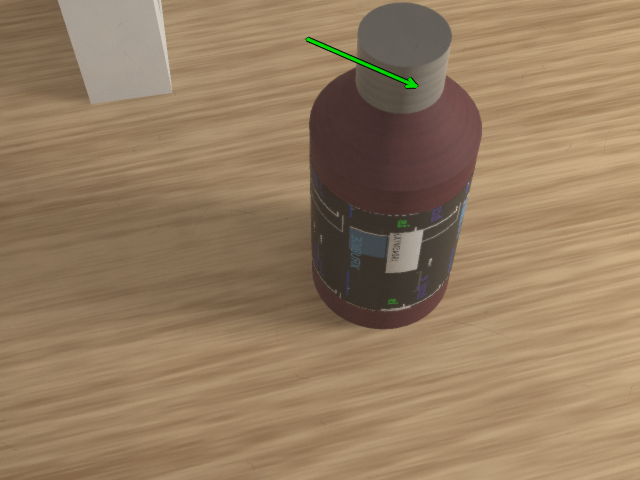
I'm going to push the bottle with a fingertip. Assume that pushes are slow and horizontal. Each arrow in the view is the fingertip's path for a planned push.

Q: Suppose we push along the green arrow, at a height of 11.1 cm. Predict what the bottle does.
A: It starts to tip over.

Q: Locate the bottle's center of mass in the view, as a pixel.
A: (388, 190)
